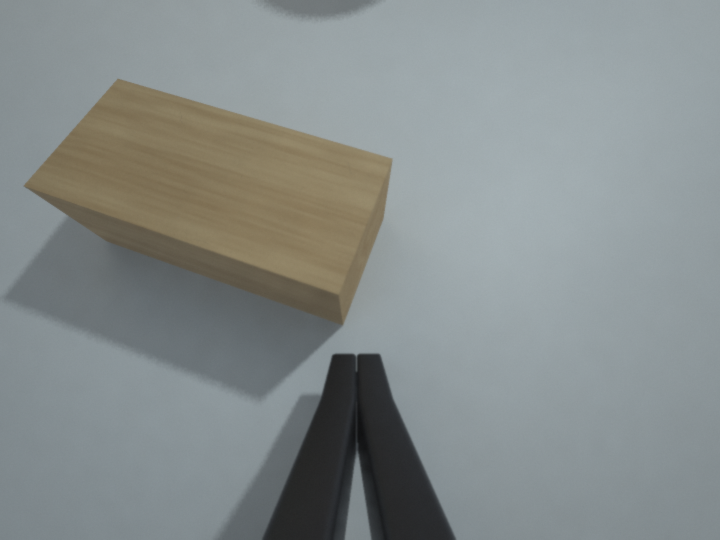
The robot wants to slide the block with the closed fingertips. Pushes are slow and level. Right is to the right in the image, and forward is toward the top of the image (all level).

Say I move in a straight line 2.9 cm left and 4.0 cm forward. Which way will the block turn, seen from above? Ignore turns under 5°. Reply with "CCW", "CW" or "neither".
CCW

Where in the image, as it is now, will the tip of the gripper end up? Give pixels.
(283, 274)

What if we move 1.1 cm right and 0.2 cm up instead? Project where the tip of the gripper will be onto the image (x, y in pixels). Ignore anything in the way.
(387, 378)

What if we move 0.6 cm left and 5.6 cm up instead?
(329, 358)

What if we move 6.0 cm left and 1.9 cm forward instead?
(197, 326)
